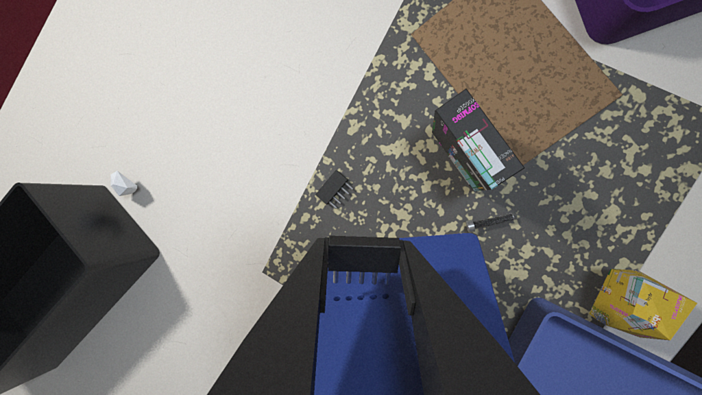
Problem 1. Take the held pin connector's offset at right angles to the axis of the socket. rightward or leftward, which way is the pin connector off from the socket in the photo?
rightward
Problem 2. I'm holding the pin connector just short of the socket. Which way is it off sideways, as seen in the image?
Right.
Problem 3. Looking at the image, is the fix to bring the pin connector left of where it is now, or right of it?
The fix is to bring it left.
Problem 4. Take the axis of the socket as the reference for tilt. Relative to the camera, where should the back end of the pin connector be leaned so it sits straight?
Away from the camera
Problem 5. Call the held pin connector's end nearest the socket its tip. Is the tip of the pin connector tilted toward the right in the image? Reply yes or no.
no
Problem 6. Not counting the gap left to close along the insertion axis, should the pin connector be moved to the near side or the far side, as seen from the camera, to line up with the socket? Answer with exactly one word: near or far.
far
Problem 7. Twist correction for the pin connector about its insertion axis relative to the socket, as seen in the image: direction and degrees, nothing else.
clockwise 7°
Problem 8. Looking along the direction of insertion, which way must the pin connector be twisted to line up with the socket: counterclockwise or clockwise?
clockwise
